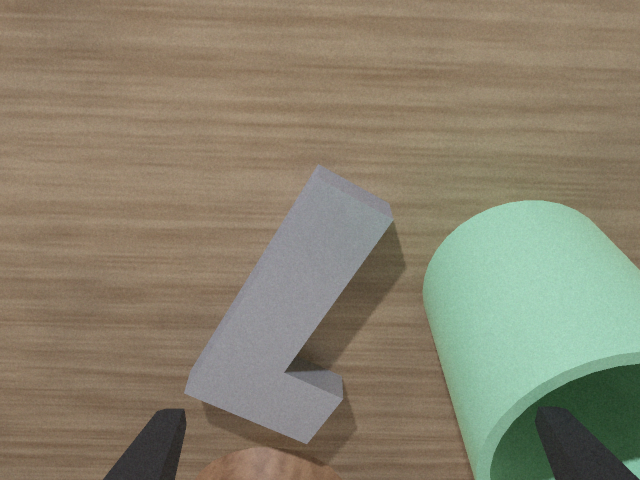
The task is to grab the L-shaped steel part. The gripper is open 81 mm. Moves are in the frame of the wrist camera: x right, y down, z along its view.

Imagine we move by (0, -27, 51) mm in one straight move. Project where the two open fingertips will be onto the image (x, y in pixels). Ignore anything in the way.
(222, 281) and (474, 280)

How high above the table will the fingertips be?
27 mm

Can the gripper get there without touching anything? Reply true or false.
false

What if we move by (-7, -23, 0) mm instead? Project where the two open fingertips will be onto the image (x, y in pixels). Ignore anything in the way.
(153, 316) and (504, 314)

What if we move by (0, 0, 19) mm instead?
(202, 393) and (509, 392)
